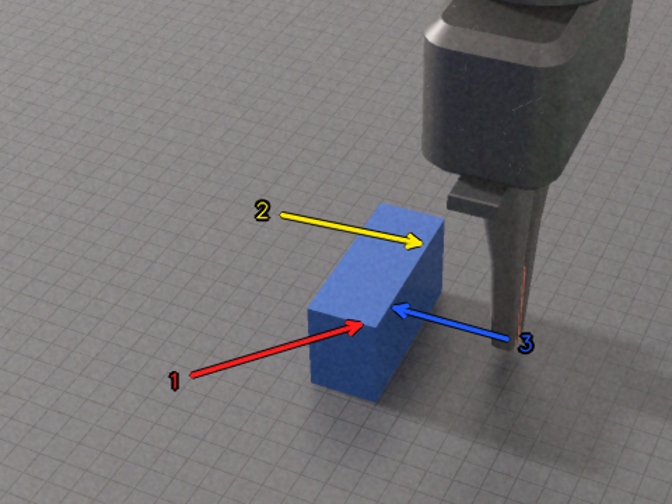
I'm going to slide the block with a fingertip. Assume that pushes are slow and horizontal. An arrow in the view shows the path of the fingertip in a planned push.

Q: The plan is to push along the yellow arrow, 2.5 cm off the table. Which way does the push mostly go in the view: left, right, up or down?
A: right

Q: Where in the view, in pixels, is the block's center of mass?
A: (378, 299)

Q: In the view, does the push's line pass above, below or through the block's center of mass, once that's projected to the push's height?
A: Above it

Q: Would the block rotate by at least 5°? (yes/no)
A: yes
